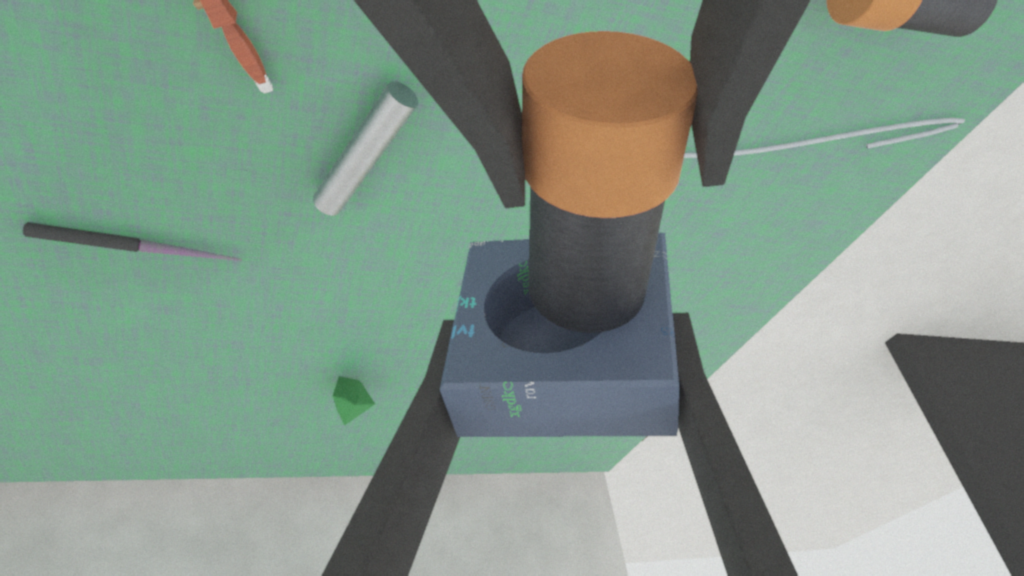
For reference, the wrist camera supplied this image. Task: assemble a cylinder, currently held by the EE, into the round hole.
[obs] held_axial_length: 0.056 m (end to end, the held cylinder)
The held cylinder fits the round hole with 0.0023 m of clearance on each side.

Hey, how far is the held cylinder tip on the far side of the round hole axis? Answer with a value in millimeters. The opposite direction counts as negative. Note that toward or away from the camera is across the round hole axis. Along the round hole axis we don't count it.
+1
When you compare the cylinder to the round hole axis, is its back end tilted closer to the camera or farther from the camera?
Closer
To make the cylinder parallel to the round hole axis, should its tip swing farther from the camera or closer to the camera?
Closer
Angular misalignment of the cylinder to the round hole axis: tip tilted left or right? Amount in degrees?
Left, 8°
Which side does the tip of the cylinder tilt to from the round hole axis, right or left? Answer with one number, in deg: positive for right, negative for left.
-8
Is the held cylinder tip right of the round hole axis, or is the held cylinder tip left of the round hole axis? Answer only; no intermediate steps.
Right
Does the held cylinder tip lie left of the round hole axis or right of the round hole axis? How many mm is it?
Right, 9 mm
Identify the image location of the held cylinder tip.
(586, 286)
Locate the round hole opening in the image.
(549, 300)
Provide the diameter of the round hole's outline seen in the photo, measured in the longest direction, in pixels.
134 px
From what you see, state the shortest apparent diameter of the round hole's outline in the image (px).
97 px
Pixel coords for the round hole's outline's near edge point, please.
(555, 352)
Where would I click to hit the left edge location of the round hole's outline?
(483, 309)
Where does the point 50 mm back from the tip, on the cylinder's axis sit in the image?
(607, 102)
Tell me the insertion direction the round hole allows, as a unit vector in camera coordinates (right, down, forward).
[0.15, 0.70, 0.69]
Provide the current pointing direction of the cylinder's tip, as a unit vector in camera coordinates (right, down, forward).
[0.00, 0.67, 0.74]
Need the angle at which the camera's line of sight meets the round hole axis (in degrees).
44°
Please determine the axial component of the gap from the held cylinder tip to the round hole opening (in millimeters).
2 mm
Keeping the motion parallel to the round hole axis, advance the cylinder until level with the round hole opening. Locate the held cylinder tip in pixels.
(587, 294)
